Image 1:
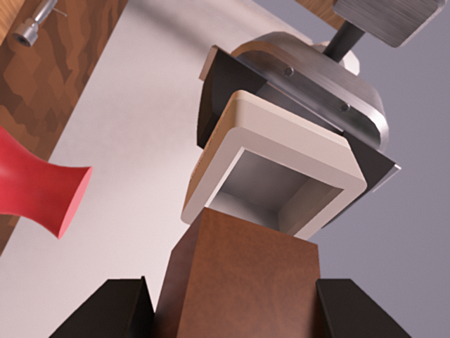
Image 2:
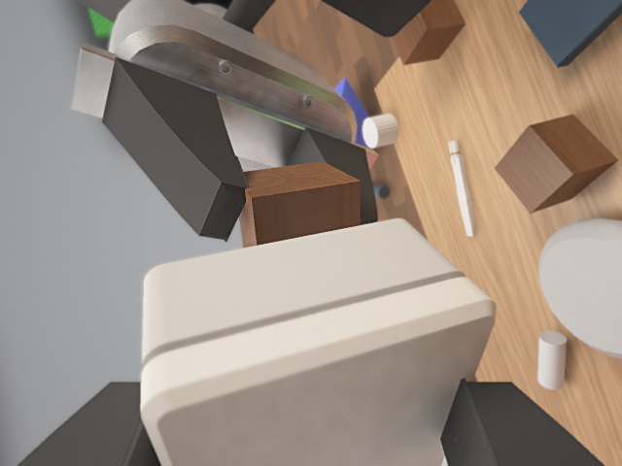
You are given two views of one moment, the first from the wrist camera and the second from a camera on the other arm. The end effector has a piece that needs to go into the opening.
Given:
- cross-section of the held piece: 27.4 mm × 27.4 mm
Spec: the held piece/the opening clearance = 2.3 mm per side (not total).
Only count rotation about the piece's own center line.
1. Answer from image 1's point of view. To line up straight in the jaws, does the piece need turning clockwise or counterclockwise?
counterclockwise

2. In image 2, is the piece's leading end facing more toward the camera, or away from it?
toward

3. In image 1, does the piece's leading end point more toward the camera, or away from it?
away
